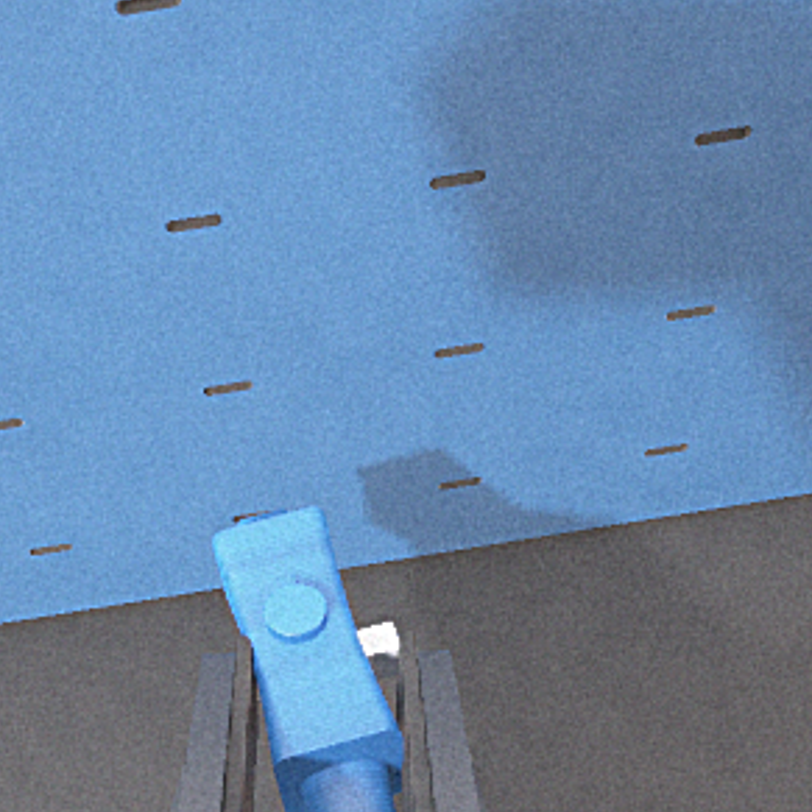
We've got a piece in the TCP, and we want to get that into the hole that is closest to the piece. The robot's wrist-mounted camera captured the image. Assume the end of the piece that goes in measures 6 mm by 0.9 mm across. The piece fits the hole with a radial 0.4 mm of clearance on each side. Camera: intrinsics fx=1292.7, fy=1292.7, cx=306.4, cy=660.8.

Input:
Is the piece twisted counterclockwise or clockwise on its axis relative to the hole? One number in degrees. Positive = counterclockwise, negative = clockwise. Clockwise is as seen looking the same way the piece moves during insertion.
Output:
1
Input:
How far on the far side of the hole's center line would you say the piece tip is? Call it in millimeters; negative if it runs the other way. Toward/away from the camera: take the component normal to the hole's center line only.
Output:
-3.7
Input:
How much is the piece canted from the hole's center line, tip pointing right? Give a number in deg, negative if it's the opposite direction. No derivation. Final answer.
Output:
-7
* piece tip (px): [262, 516]
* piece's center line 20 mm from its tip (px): [301, 643]
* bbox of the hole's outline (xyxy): [202, 379, 253, 396]
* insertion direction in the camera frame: [-0.12, -0.81, 0.57]
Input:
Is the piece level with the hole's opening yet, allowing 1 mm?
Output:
no
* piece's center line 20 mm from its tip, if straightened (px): [280, 649]
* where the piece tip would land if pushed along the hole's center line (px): [242, 365]
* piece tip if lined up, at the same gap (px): [246, 538]
